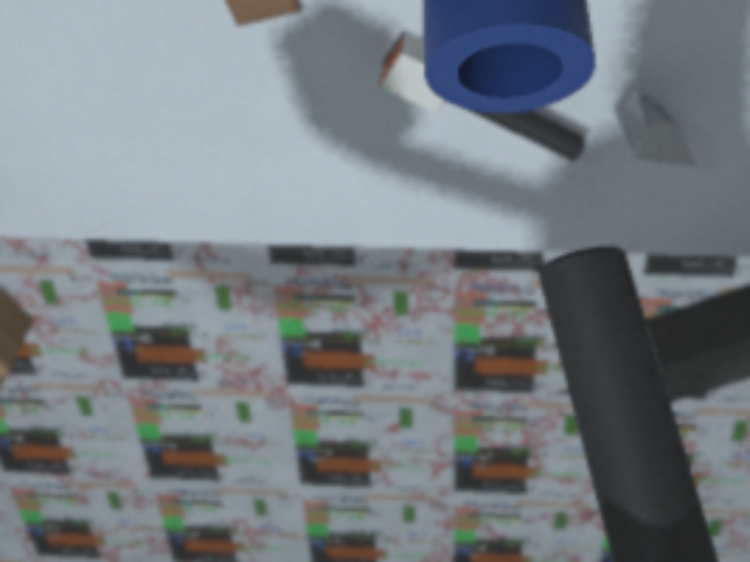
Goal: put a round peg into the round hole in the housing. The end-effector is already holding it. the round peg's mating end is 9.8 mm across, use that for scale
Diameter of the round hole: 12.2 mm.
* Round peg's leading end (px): (580, 257)
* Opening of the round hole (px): (509, 71)
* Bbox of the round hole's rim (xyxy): [457, 43, 562, 97]
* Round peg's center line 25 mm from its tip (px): (650, 508)
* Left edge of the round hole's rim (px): (457, 77)
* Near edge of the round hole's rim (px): (505, 43)
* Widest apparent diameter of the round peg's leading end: 79 px
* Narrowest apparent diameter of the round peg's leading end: 15 px
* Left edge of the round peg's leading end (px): (541, 266)
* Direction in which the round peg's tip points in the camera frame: [-0.20, -0.89, 0.41]
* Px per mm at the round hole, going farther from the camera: 4.4
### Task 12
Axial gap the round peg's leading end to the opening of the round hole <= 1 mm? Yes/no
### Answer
No
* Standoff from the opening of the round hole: 20.9 mm
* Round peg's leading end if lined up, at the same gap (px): (525, 244)
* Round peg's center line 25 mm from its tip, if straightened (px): (610, 512)
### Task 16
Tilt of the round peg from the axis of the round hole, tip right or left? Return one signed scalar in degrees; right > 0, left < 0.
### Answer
-9.1
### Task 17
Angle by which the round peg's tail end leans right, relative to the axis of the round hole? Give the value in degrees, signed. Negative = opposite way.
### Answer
9.1
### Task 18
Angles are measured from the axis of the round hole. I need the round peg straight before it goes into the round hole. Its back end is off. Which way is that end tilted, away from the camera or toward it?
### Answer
Away from the camera.
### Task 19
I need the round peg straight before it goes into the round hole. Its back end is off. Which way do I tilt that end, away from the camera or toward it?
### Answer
Toward the camera.
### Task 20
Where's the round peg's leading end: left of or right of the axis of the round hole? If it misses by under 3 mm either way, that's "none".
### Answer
Right
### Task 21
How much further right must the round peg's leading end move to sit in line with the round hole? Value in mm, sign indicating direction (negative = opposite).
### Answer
-5.6
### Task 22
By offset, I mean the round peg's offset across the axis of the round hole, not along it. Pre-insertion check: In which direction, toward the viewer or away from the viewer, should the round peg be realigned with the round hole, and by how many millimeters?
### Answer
Toward the viewer, 5.3 mm
